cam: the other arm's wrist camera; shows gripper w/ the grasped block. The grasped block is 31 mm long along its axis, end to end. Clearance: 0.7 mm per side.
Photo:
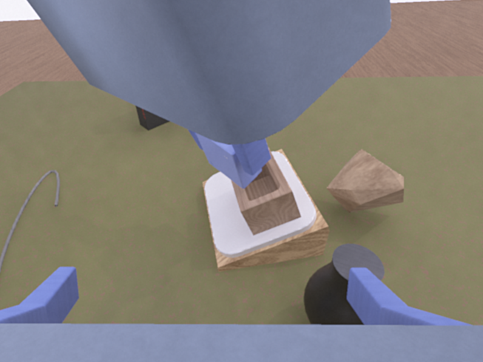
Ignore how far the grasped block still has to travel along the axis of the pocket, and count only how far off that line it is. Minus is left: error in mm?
-7.9 mm
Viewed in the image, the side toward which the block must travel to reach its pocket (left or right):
Right
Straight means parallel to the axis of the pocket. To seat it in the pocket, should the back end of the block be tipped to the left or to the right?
left
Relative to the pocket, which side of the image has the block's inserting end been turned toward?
Left
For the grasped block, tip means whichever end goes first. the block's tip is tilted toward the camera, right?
no
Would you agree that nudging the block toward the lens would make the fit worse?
No
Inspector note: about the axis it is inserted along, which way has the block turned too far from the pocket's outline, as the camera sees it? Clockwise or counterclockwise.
counterclockwise
